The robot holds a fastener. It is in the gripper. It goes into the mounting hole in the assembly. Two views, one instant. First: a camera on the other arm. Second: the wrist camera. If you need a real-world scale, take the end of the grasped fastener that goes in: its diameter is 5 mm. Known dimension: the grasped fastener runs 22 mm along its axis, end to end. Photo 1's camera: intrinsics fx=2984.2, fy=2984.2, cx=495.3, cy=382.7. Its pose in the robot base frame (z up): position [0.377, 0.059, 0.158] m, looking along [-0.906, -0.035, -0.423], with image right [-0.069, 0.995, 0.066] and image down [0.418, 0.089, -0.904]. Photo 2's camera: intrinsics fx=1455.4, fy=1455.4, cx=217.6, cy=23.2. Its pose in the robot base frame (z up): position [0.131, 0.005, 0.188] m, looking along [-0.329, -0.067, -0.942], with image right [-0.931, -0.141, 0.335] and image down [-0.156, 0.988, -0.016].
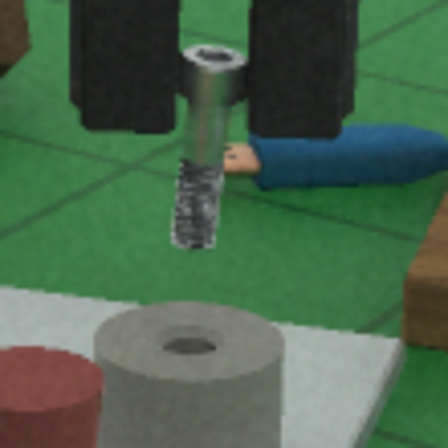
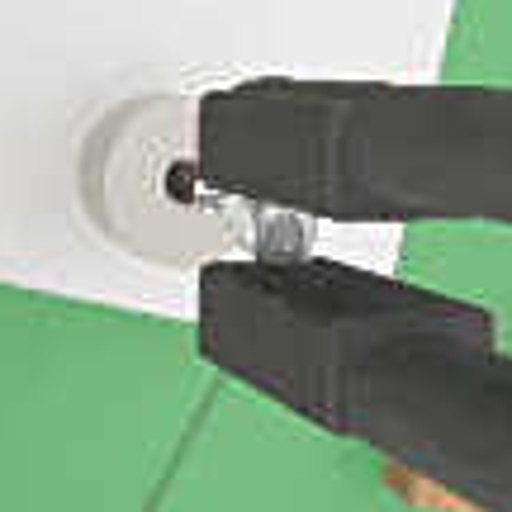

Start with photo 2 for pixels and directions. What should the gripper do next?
Tilt the fastener's rear end 4.9° toward the top of the picture, pivoting on its tip. Move the fastener 0.11 cm to the far side. Then push it straight in.
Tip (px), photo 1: (192, 242)
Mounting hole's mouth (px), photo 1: (189, 340)
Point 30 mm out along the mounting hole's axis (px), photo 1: (195, 88)
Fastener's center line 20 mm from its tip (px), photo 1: (213, 73)
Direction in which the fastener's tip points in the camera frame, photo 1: [-0.15, 0.90, 0.42]
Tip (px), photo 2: (213, 192)
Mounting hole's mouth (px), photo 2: (188, 182)
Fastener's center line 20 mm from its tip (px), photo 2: (277, 228)
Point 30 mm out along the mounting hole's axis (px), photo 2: (280, 207)
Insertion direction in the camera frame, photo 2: [-0.34, 0.02, 0.94]
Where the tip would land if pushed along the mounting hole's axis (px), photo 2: (179, 183)
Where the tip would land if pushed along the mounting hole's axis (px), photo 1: (189, 344)
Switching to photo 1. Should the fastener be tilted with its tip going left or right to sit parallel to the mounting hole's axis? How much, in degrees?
Right, 5.1°
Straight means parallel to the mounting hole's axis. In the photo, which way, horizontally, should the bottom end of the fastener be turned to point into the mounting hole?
Right
